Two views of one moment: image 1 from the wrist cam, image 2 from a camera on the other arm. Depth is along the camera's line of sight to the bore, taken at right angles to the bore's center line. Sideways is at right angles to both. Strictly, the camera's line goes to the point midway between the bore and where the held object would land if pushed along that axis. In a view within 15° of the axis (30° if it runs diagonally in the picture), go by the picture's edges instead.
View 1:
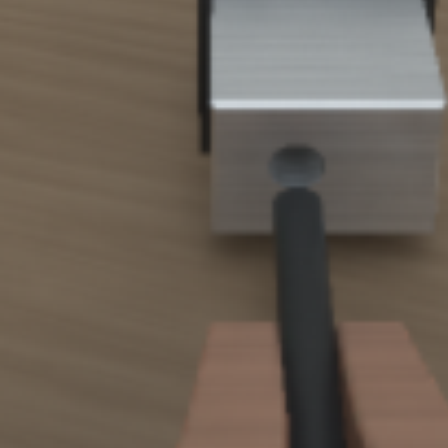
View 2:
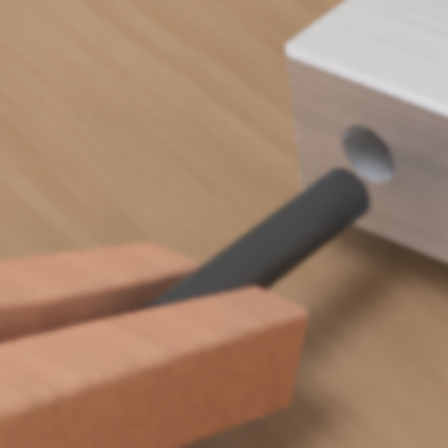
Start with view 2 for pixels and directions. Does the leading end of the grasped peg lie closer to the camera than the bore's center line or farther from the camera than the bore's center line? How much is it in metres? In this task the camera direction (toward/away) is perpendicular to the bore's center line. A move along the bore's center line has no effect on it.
Farther, 0.002 m
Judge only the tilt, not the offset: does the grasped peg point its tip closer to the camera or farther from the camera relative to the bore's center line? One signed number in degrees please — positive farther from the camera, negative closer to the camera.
2.0
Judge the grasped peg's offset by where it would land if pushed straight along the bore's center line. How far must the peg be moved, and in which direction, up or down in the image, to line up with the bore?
2 mm up
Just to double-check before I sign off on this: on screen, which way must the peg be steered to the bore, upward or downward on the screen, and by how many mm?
Upward, 2 mm
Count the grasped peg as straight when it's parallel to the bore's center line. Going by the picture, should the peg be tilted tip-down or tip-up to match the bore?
tip-up
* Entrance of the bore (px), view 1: (296,167)
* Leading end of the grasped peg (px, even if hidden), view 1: (297,202)
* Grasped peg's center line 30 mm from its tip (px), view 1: (311,391)
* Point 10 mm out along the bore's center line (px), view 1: (300,223)
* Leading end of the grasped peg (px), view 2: (351,189)
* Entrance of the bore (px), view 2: (368,153)
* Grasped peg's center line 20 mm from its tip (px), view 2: (235,277)
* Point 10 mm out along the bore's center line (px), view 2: (312,198)
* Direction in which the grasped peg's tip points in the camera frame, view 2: [0.51, -0.53, 0.68]
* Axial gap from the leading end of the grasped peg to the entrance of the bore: 0.003 m
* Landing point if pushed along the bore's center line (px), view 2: (369,174)
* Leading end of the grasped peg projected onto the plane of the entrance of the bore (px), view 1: (295,184)
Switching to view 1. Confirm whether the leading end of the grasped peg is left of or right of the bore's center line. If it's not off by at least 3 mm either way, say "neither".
neither
